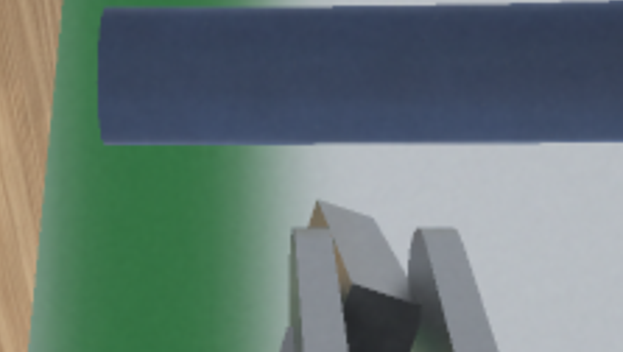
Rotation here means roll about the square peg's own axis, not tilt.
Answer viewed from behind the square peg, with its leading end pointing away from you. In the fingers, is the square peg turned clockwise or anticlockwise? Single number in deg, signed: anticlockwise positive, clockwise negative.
-19
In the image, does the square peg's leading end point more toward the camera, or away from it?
Away
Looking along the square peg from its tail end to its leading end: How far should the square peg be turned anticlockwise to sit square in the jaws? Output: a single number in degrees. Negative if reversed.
19
